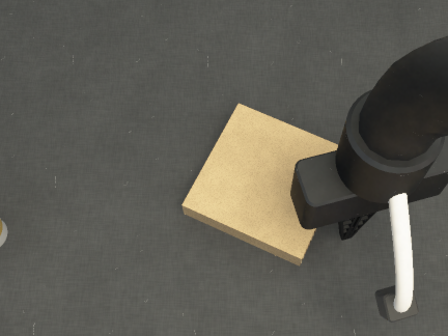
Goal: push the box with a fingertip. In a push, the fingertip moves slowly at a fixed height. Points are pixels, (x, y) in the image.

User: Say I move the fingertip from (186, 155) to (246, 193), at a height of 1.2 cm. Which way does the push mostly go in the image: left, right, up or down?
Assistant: right

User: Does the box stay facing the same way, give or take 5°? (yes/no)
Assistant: no
